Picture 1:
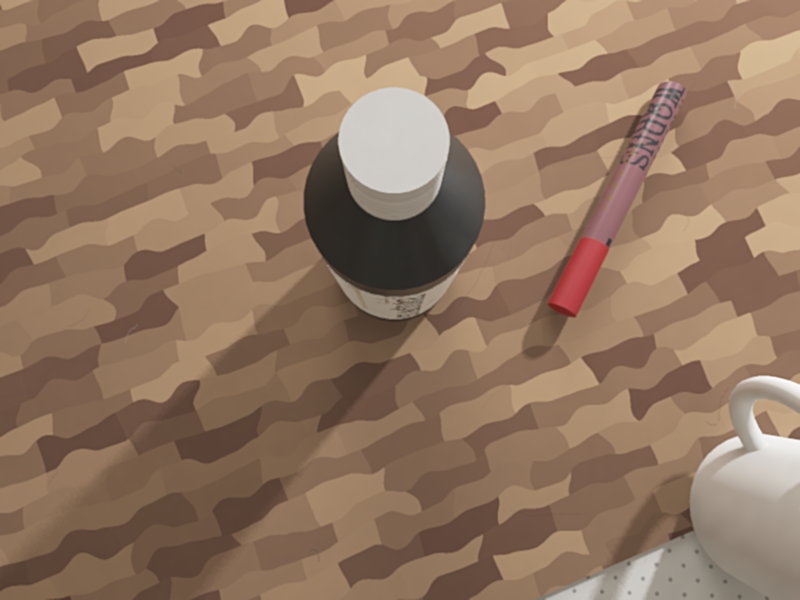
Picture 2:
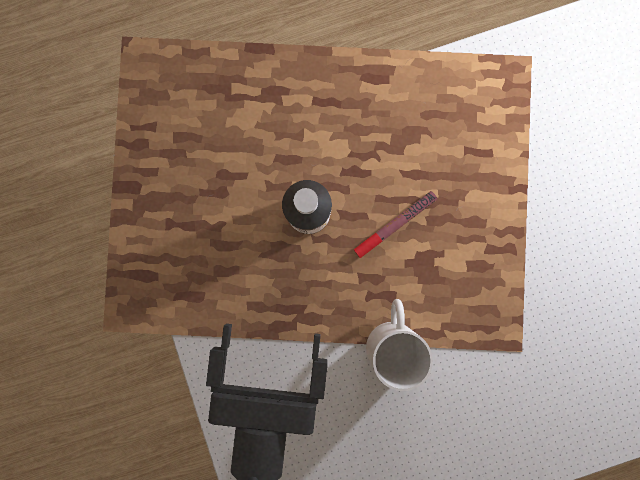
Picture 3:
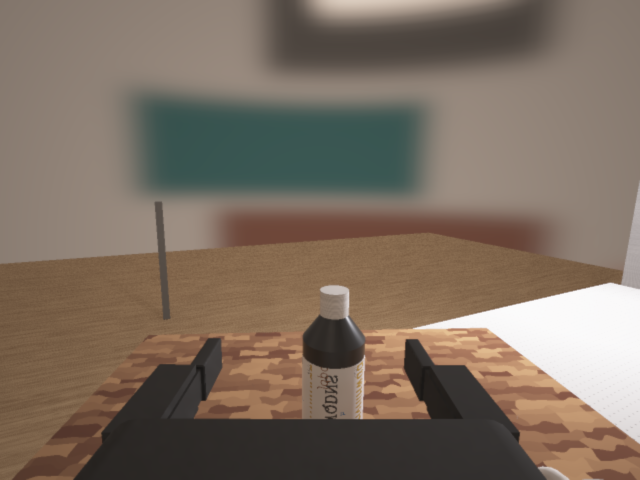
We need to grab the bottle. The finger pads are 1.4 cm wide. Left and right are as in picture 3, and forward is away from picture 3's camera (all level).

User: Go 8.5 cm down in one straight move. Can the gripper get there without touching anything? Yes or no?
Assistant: Yes
